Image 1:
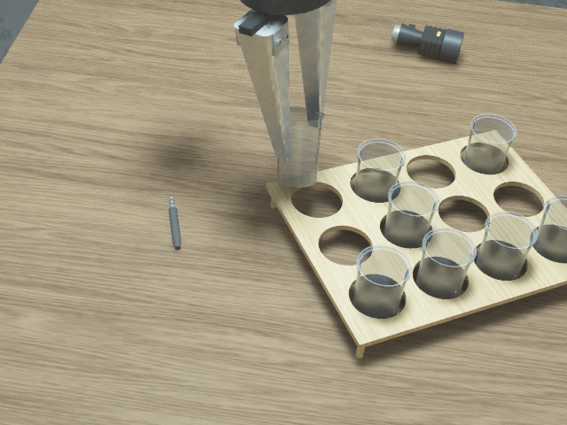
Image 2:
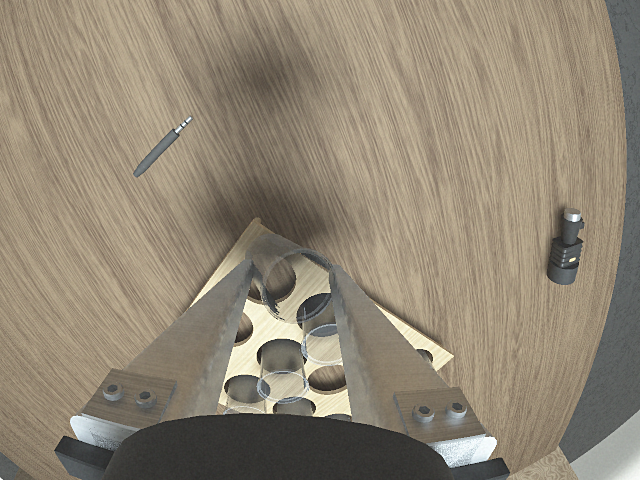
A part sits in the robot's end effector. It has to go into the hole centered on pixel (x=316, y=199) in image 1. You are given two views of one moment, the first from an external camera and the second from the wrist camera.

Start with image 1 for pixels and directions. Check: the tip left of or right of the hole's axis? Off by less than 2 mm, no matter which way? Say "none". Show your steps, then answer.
Tip at (296, 179), hole at (316, 199)
Gap along the axis ≈ 7.2 mm
Pushed straight in, it lands at (295, 186)
Its miss has a component of 22.3 px left
Scale that way ≈ 1.31 px/mm
Offset = 22.3 / 1.31 = 17.0 mm
Answer: left
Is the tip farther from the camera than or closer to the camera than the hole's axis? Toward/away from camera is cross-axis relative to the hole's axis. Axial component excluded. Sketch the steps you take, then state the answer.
Image 1: tip at (296, 179), hole at (316, 199)
Image 2: tip at (269, 258), hole at (265, 280)
Let g be the gap along the axis, d the offset away from image 1's camera, and s the offset to the right in image 1
s ≈ -17.1 mm
In image 1 it looks 12.6 mm out along the axis: 0.73 g + 0.69 d + 0.01 s = 12.6
In image 2 it looks -13.4 mm out along the axis: 0.53 g - 0.41 d + 0.75 s = -13.4
Solving: g = 7.3 mm, d = 10.8 mm
Answer: farther
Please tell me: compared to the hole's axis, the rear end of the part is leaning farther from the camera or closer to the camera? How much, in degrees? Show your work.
If it were straight, the part would be seen about 48° from end-on
It's seen about 68° from end-on
Its rear end leans 68 - 48 = 20° farther from the camera, so its tip points closer to the camera
Answer: 20 degrees farther
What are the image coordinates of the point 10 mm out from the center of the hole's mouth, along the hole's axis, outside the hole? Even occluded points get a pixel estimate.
(318, 189)
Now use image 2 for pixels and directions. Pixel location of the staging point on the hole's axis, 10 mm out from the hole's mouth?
(265, 288)
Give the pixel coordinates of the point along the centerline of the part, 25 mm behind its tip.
(282, 270)
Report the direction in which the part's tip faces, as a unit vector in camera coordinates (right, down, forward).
[-0.37, -0.20, 0.91]
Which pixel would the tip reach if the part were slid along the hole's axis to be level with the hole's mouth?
(269, 252)
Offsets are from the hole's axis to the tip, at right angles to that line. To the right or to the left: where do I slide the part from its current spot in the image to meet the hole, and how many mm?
To the left, 1.6 mm
